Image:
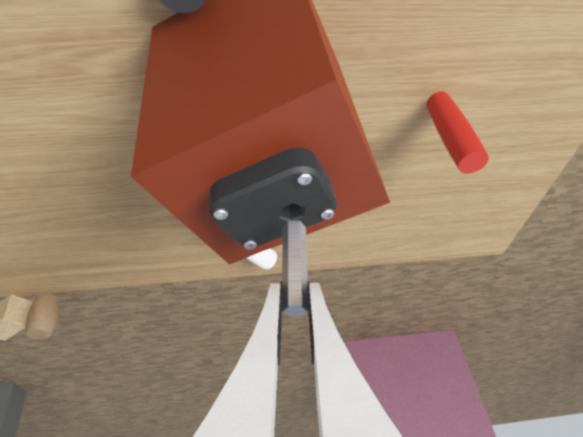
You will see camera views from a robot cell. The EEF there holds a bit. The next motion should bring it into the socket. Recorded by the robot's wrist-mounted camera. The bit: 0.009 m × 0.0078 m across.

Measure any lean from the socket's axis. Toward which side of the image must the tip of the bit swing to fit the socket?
Left

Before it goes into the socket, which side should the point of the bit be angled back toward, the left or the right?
It should be angled back toward the left.

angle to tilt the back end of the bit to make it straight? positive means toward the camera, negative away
-2°
